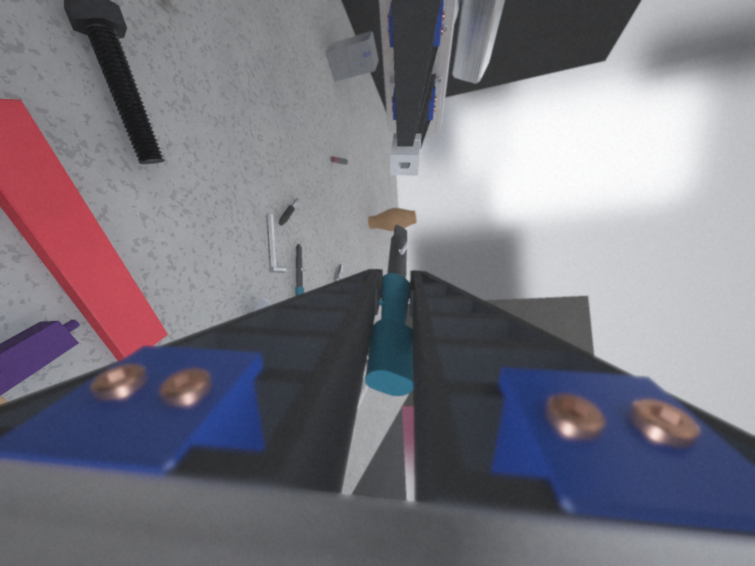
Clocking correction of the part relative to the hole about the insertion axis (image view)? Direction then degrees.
CCW 28 deg

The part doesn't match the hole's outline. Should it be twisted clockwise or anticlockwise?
anticlockwise

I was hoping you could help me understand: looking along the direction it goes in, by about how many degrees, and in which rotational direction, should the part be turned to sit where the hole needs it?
28° counterclockwise

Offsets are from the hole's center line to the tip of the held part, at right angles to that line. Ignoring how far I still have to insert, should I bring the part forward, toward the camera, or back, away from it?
I should bring it back.

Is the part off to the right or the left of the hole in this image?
The right

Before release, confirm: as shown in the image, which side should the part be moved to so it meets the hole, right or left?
Left

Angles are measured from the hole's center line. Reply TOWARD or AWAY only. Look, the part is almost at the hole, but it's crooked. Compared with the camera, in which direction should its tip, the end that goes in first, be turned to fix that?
TOWARD
